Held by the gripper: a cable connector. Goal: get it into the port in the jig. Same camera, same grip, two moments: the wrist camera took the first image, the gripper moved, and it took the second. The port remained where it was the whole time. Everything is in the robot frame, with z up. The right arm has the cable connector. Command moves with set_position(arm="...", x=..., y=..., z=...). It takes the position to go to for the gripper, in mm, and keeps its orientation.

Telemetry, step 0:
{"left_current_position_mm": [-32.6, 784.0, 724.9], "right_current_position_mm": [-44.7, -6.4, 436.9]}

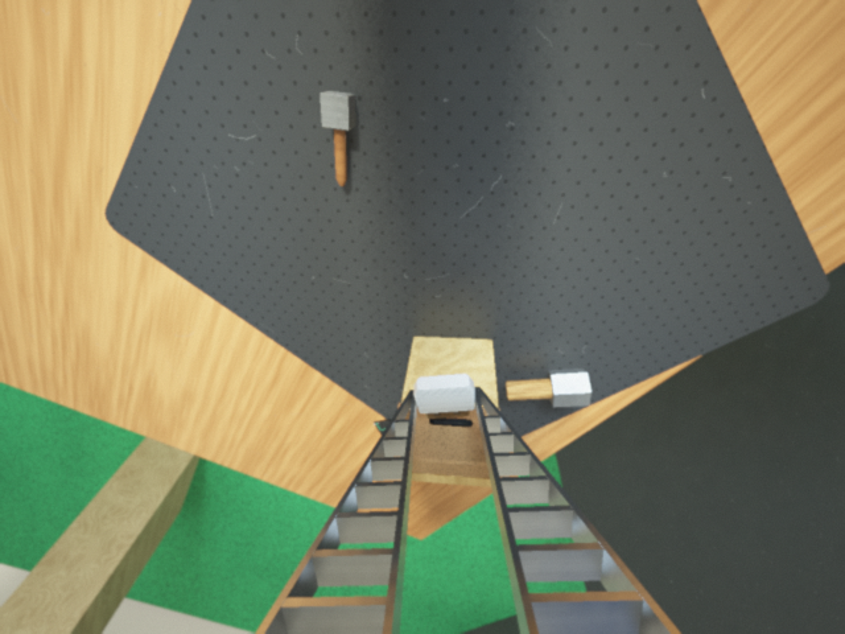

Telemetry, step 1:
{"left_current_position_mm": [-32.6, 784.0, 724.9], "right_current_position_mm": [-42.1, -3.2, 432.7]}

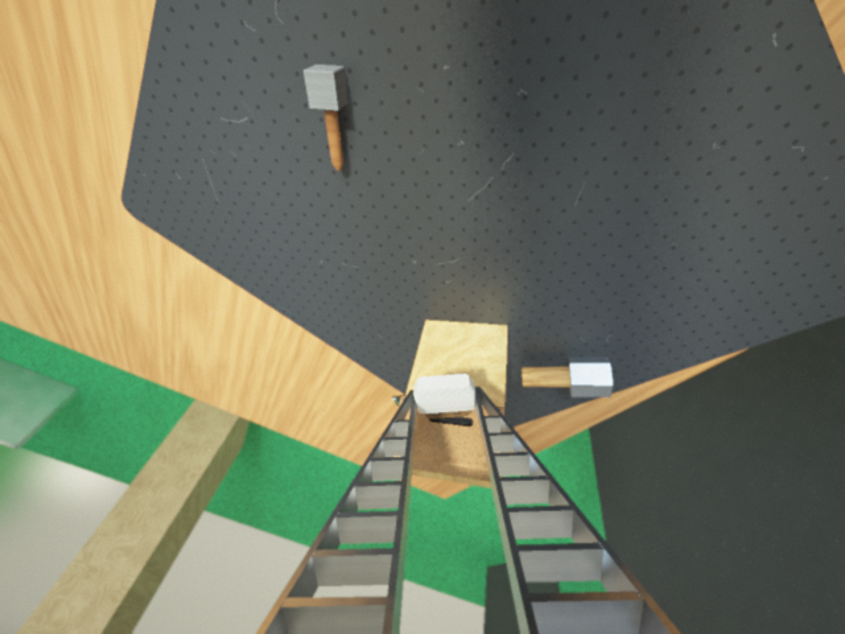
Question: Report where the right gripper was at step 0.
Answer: [-44.7, -6.4, 436.9]

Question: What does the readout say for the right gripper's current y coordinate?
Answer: -3.2 mm

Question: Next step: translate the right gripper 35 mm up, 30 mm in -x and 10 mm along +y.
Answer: set_position(arm="right", x=-72.1, y=6.8, z=467.7)
